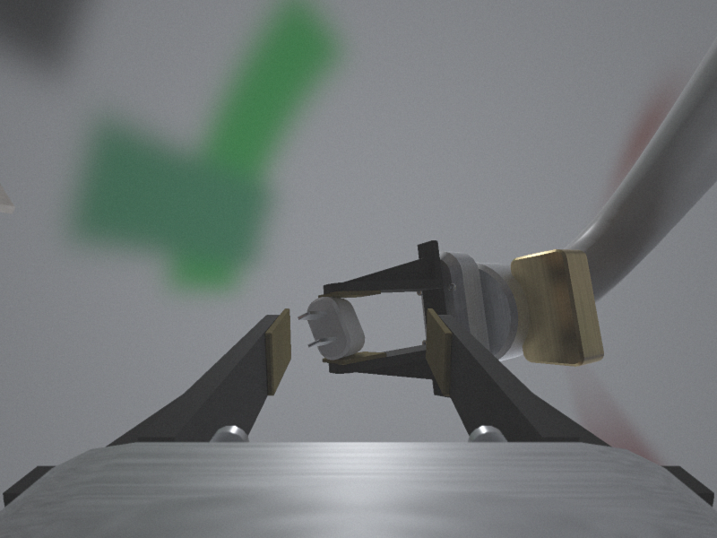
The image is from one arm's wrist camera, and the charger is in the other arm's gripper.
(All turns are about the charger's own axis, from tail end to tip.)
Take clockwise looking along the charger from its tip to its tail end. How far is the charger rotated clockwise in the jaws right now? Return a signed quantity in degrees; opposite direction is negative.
-19.5
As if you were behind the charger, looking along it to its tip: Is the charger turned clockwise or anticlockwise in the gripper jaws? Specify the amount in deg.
clockwise, 19.5 degrees
